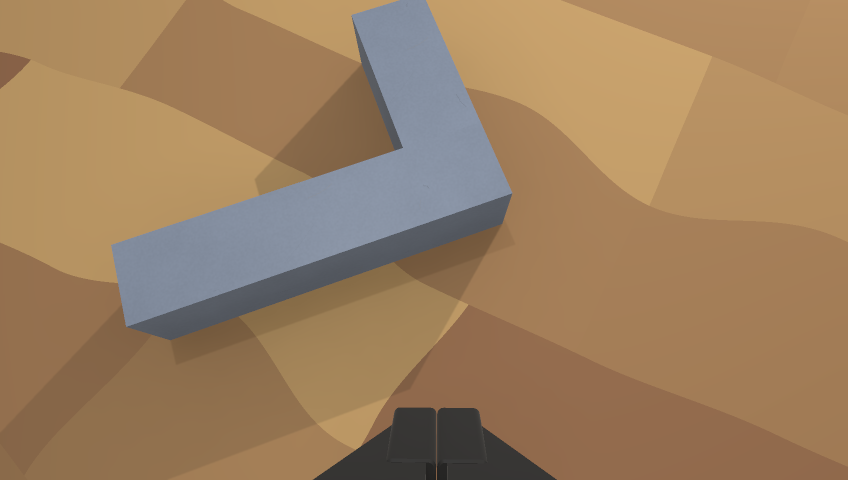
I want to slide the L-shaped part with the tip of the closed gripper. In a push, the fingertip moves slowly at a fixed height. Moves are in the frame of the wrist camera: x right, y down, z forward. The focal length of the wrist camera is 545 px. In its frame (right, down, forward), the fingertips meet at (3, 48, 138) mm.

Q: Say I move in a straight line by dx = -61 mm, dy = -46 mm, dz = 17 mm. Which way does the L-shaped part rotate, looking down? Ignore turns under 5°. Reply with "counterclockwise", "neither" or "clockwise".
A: clockwise

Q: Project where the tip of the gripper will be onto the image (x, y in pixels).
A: (219, 245)
